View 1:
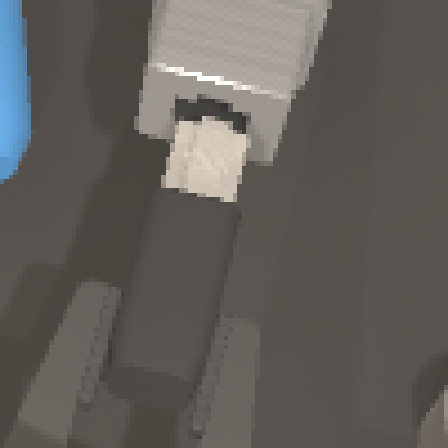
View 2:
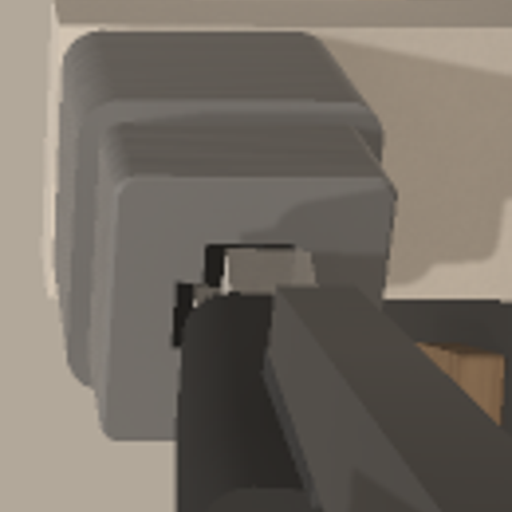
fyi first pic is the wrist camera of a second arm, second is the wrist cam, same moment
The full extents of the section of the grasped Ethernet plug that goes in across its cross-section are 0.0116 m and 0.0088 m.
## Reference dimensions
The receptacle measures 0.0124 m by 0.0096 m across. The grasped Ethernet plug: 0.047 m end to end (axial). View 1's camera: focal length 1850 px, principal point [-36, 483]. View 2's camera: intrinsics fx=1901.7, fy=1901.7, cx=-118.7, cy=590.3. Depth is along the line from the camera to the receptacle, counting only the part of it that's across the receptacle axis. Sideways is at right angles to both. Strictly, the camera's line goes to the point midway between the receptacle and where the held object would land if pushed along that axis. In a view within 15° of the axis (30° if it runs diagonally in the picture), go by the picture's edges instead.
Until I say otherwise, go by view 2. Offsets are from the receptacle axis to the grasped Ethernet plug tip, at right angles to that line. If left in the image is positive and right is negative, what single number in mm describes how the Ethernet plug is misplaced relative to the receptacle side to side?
-1 mm
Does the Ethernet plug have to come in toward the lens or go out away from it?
out
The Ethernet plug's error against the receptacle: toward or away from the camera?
Toward
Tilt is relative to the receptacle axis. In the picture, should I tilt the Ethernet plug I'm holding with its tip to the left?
Yes
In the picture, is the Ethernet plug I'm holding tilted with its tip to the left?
No
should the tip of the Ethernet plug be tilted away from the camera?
no
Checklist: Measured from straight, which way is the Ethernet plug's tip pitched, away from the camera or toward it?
The tip is pitched 3° away from the camera.
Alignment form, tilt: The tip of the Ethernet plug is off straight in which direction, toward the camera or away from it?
The tip is off straight by 3° away from the camera.
